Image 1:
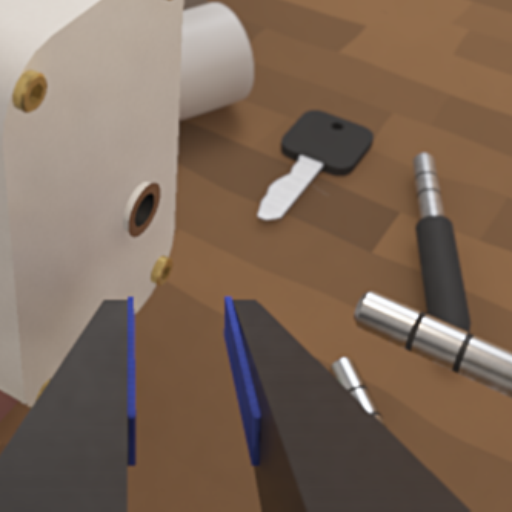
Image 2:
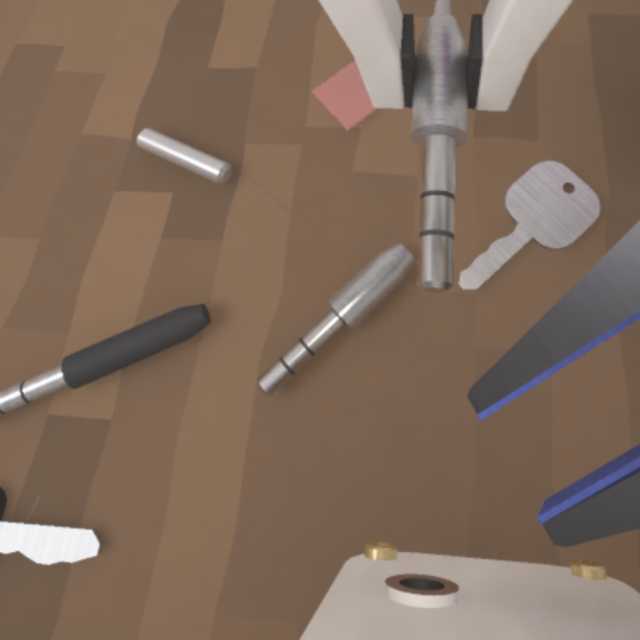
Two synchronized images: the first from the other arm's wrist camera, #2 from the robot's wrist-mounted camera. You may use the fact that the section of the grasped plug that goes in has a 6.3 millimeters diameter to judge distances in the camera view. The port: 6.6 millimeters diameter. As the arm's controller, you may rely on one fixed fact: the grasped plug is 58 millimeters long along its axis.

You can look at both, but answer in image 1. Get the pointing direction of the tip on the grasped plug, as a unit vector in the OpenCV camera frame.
[-0.83, -0.33, 0.45]
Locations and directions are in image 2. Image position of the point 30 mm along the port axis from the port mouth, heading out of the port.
[428, 359]
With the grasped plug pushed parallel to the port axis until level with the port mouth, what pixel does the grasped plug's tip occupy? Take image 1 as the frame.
[142, 209]
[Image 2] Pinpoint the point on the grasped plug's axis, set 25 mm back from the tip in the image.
[438, 160]
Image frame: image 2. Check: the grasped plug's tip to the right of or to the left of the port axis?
right
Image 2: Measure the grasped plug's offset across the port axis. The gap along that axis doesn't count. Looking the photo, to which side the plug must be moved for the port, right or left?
Left
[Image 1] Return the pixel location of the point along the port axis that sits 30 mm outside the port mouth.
[297, 278]
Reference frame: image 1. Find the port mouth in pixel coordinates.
[144, 209]
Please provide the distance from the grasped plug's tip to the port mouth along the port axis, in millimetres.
41
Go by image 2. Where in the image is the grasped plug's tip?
[435, 290]
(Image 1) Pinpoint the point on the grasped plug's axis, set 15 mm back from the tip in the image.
[450, 347]
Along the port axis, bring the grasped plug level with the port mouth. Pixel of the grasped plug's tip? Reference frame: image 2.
[427, 586]
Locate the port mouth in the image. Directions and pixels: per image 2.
[421, 584]
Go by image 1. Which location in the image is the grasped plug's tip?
[359, 306]
